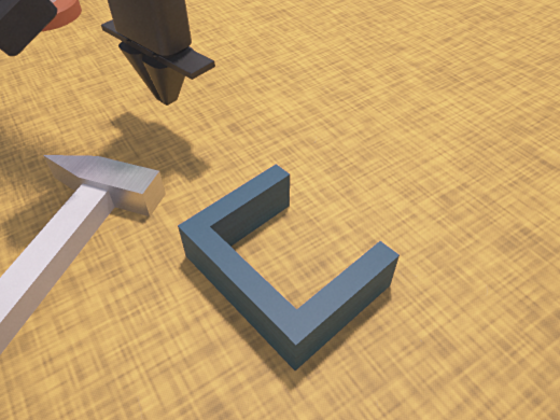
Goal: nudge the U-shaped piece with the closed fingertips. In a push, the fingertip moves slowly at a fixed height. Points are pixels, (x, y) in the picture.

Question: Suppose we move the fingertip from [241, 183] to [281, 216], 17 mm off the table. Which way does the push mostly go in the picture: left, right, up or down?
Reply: right

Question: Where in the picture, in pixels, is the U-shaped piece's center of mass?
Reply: [271, 265]

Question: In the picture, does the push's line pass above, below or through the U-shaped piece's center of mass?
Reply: Above it

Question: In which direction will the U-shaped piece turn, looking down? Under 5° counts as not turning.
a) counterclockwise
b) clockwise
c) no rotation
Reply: b
